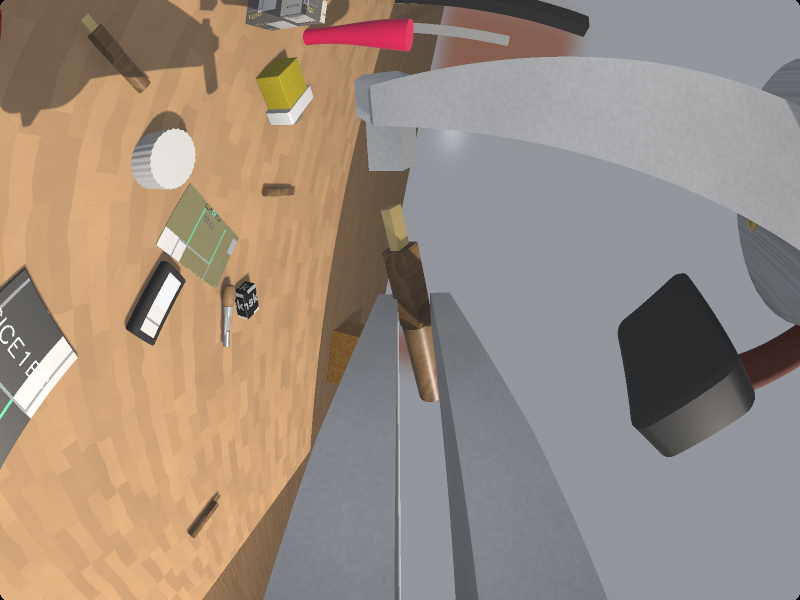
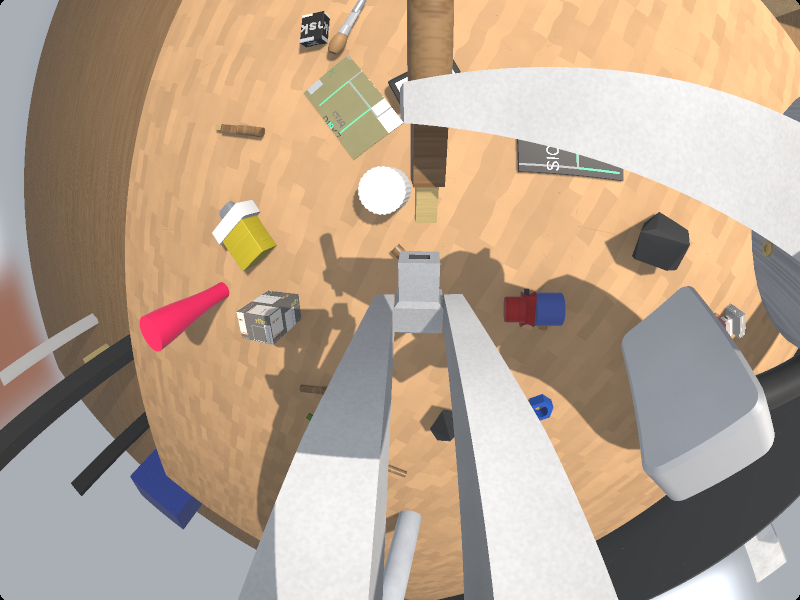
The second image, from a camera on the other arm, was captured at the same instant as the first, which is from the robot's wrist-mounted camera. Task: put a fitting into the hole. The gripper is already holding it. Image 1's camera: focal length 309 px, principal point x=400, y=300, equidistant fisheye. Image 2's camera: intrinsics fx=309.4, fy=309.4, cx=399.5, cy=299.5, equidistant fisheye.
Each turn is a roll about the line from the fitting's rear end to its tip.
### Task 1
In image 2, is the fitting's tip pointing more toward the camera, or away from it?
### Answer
Away

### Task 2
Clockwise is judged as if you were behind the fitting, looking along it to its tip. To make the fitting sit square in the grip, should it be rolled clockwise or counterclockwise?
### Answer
Clockwise

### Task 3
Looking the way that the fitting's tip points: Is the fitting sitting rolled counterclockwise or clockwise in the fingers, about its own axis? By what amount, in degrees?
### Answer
Counterclockwise, 30 degrees

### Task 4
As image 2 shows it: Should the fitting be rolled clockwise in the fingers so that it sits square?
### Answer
Yes

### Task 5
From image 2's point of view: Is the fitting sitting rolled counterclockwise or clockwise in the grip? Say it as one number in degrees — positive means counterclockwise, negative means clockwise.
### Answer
30
